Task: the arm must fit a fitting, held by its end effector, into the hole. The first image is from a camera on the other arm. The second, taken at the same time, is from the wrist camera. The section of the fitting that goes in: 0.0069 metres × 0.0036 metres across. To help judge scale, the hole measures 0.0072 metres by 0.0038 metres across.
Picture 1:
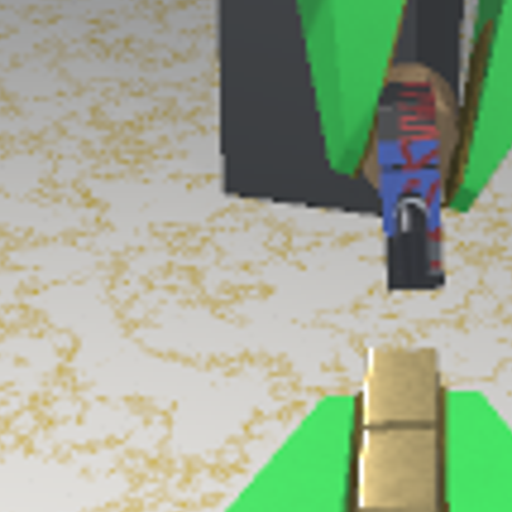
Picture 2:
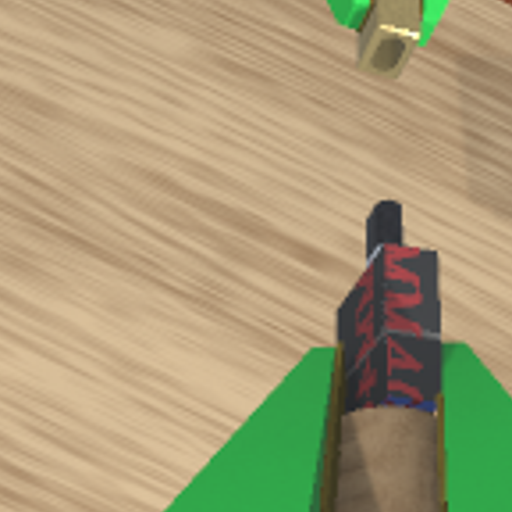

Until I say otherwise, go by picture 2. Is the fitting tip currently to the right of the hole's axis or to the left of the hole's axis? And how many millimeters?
left, 0.8 mm
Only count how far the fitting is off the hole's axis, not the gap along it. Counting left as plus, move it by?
-0.8 mm
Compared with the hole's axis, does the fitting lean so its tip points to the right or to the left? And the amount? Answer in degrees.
0 degrees
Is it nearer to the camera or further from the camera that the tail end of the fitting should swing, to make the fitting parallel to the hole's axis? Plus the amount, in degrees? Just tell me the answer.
nearer, 4 degrees
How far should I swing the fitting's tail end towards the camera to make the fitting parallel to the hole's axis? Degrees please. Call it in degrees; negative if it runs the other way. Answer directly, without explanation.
4
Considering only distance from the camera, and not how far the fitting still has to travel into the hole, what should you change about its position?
Move it closer to the camera
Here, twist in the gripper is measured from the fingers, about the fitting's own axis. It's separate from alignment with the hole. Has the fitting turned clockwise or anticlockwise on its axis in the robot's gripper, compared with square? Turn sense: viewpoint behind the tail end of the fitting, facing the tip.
clockwise
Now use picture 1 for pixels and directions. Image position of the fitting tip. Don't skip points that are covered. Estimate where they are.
[413, 257]
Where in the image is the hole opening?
[405, 391]
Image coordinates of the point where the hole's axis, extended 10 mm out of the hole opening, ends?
[406, 333]
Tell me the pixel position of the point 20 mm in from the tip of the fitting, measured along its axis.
[411, 183]
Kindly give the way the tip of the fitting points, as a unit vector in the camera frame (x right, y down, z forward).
[0.01, 0.44, -0.90]
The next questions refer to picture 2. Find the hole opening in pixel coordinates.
[388, 54]
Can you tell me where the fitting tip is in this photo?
[384, 212]
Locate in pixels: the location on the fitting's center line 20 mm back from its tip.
[385, 351]
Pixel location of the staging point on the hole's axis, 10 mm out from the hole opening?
[388, 107]
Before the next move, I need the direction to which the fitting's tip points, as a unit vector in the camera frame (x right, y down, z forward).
[-0.02, -0.87, 0.49]
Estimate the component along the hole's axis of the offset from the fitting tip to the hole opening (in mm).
27.1 mm
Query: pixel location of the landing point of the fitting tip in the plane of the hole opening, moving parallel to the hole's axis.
[382, 59]
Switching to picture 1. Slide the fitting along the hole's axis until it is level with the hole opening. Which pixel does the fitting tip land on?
[410, 402]
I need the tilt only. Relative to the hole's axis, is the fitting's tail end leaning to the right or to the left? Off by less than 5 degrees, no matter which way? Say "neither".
neither
